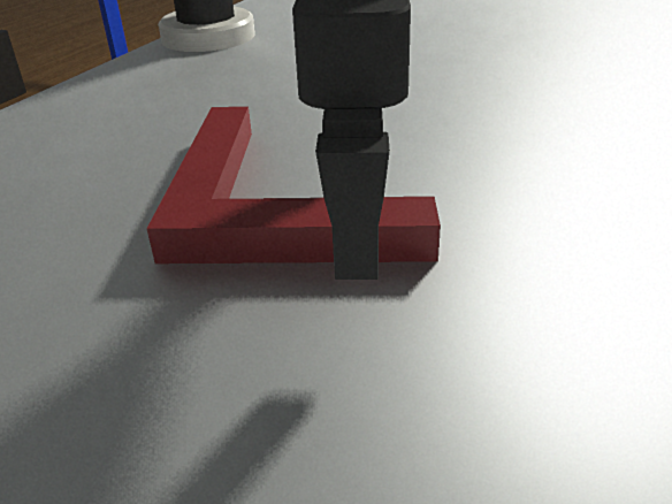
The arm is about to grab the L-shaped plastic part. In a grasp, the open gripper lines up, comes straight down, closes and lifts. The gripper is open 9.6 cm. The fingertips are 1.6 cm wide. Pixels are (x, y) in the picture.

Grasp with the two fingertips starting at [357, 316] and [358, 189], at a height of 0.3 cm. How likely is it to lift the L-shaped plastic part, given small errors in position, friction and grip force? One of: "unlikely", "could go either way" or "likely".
likely
